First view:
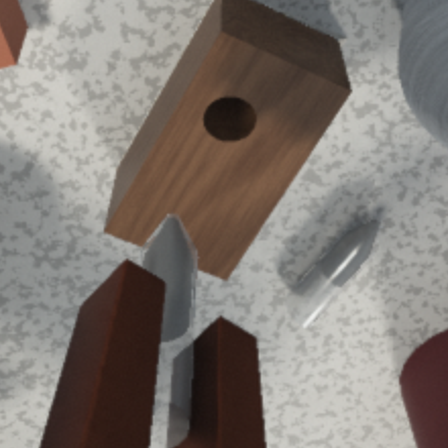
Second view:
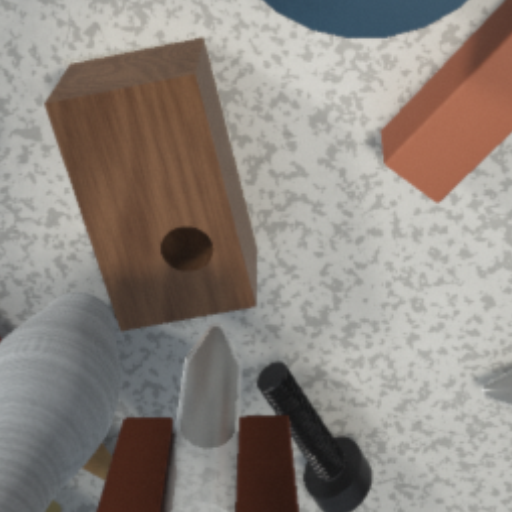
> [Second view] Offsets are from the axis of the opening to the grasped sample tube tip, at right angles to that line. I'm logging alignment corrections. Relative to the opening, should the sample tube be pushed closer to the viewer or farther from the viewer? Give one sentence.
It should be pushed farther from the viewer.
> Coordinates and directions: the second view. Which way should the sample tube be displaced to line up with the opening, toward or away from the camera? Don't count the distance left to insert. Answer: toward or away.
away
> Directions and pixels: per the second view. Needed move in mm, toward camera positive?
-7.3 mm
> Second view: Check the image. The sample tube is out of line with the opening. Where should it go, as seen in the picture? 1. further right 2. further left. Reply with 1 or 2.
2
